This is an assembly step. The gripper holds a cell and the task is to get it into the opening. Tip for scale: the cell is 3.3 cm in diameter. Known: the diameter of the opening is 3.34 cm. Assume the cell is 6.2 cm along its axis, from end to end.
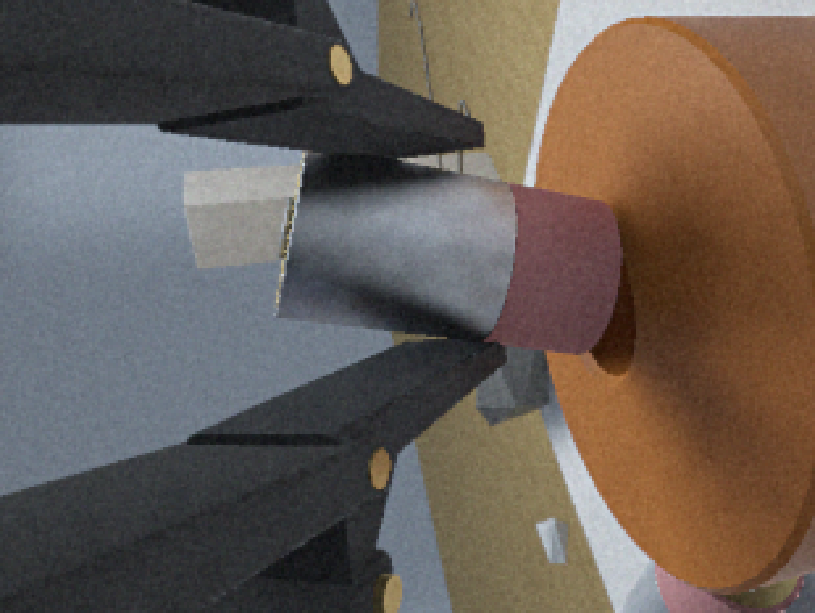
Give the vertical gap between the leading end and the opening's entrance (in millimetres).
5.4
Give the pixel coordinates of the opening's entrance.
[595, 302]
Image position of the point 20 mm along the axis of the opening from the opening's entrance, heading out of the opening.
[511, 314]
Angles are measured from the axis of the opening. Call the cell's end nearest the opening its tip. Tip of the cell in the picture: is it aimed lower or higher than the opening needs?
lower
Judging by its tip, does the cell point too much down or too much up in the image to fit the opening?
down
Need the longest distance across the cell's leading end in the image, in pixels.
156
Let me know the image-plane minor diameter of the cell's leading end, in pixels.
66
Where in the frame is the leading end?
[584, 276]
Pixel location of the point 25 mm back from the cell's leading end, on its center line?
[473, 258]
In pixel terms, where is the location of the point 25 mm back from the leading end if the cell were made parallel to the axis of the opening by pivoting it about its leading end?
[471, 291]
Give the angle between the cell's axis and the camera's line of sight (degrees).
65
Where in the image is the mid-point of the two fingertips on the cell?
[444, 246]
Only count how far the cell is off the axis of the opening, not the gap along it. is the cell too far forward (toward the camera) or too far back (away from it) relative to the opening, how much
too far forward, 8.8 mm
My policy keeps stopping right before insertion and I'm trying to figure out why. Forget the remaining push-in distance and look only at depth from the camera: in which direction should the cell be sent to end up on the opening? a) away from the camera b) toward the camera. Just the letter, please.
a
